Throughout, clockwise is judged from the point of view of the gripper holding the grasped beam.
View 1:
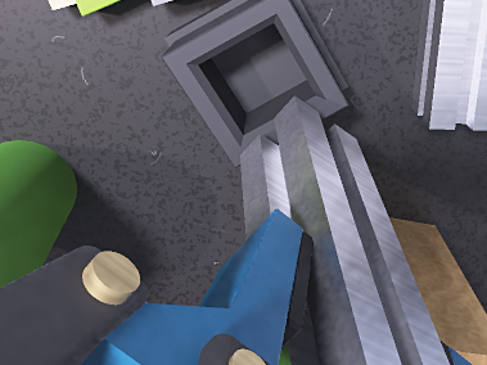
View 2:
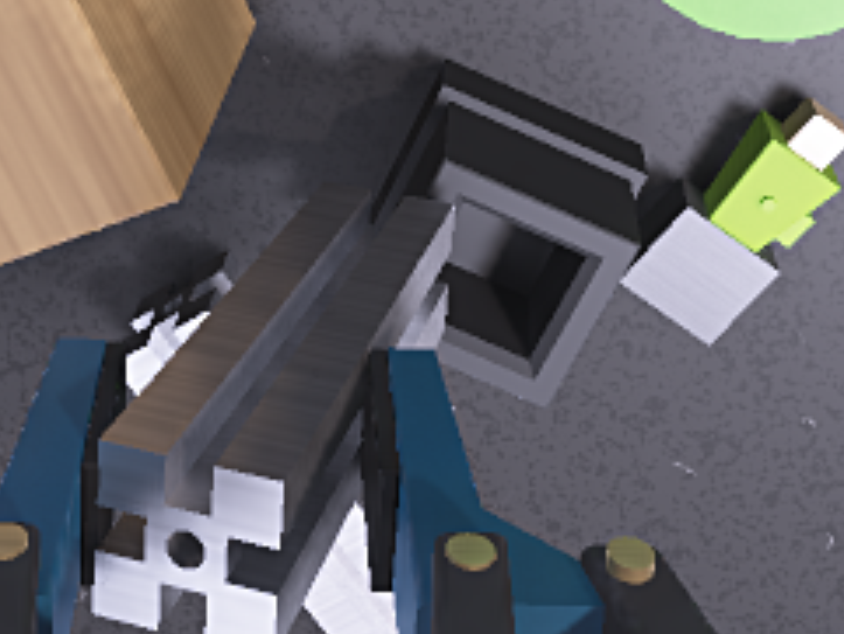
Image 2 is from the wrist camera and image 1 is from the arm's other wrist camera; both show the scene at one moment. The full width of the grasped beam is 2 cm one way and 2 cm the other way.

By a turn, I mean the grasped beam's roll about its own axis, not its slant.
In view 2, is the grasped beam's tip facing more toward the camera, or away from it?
away
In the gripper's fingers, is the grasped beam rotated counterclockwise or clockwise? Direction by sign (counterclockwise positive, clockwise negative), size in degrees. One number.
-1
